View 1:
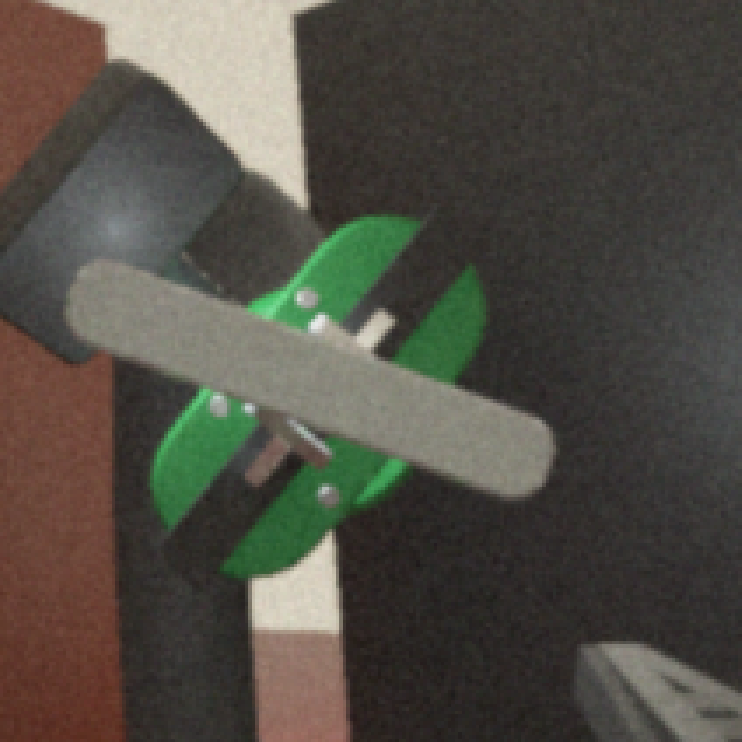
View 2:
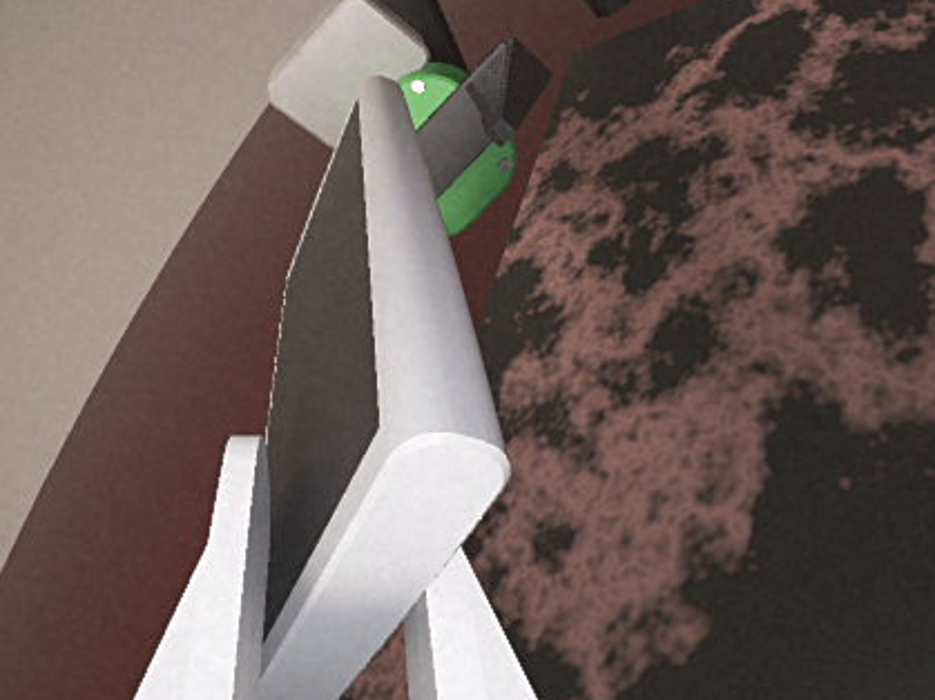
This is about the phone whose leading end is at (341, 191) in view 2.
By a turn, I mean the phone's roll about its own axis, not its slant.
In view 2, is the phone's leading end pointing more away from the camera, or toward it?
away
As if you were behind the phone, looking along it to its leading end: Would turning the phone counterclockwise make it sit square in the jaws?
yes
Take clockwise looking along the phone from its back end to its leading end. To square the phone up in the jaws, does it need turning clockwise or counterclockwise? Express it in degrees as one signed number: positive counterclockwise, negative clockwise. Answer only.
19
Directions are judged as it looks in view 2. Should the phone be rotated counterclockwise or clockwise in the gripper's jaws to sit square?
counterclockwise
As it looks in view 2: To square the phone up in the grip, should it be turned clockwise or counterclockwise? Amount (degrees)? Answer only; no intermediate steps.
counterclockwise, 19°
